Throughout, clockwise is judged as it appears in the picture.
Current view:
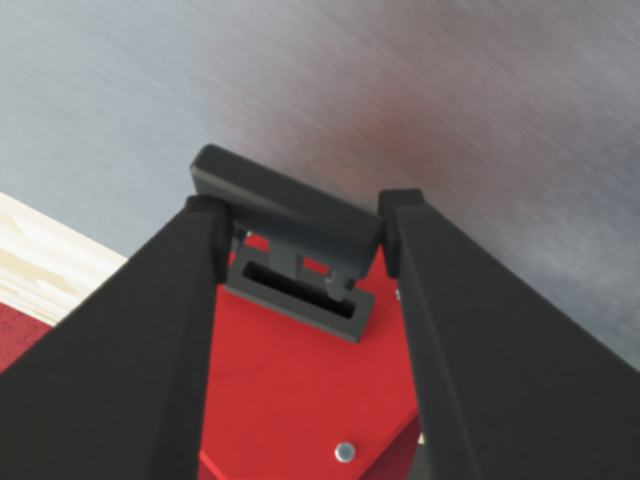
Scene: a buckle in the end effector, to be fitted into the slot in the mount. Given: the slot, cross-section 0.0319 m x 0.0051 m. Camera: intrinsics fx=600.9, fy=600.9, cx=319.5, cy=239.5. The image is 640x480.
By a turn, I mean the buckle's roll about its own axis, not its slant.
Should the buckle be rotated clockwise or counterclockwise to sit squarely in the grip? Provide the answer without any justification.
counterclockwise
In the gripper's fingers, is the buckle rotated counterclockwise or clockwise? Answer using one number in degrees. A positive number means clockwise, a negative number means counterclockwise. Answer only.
27
